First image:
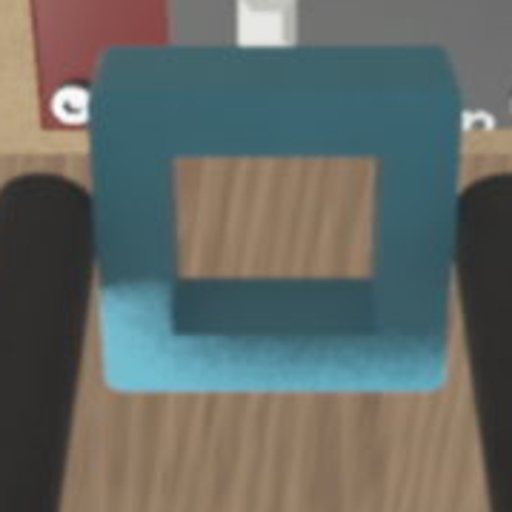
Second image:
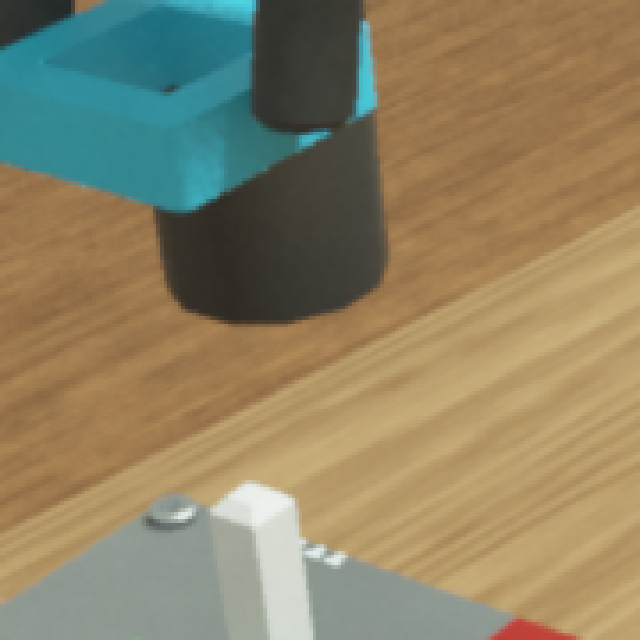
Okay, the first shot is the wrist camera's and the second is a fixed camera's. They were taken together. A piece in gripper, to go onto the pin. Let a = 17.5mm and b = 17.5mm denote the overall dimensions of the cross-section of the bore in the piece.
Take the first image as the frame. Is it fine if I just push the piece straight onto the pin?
Yes. It's lined up and straight, so push it straight on.
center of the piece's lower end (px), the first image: (274, 195)
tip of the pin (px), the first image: (267, 27)
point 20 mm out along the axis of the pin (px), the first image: (266, 101)
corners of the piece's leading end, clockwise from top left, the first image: (98, 44), (451, 44), (432, 331), (117, 331)
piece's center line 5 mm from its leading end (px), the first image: (274, 225)
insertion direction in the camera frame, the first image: [0.00, -0.44, 0.90]
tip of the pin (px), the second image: (250, 493)
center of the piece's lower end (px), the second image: (176, 130)
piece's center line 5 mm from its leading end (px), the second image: (169, 83)
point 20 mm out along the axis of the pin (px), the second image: (226, 331)
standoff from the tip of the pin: 4.33 cm
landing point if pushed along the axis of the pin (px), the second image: (231, 500)
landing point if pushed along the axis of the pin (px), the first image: (274, 10)
